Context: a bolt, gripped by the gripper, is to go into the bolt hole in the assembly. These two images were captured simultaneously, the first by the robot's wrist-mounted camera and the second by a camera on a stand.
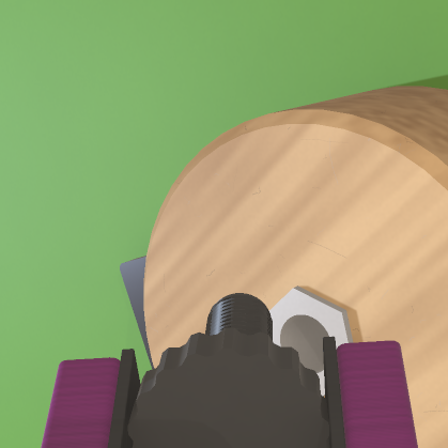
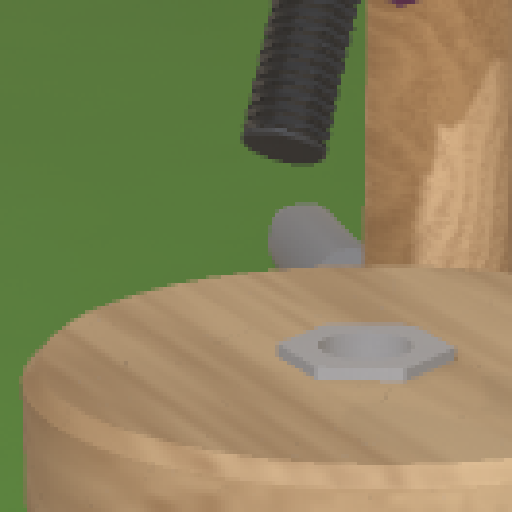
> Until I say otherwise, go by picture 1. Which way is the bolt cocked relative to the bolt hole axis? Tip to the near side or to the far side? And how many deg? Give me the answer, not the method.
Far side, 30°
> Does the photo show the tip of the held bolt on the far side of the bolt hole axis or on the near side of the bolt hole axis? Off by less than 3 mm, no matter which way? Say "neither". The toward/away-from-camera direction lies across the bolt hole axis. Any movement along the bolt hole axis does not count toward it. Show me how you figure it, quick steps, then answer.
Picture 1: tip at (240, 322), bolt hole at (305, 344)
Picture 2: tip at (282, 149), bolt hole at (365, 345)
Let g be the gap along the axis, d the offset away from picture 1's camera, and s the offset downward in picture 1
s ≈ -7.9 mm
In picture 1 it looks 7.2 mm out along the axis: 0.62 g + 0.79 d + 0.03 s = 7.2
In picture 2 it looks 21.6 mm out along the axis: 0.96 g - 0.28 d + 0.07 s = 21.6
Solving: g = 21.0 mm, d = -7.1 mm
Answer: Near side
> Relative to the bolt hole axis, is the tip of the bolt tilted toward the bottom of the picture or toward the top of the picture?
Up
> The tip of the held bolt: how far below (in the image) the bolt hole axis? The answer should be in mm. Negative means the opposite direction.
-7.9
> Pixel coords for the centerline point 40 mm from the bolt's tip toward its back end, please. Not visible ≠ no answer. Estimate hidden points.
(229, 440)
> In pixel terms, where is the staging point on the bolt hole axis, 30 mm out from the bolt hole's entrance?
(196, 402)
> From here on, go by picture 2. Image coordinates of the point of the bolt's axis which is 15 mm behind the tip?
(310, 22)
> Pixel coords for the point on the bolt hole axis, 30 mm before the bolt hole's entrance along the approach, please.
(366, 78)
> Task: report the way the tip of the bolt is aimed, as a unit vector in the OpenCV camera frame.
[-0.20, 0.97, -0.13]
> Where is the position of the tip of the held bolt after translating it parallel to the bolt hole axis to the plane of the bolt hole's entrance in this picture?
(284, 332)
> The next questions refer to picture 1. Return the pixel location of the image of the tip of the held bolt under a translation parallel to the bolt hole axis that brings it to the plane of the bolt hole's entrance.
(315, 287)
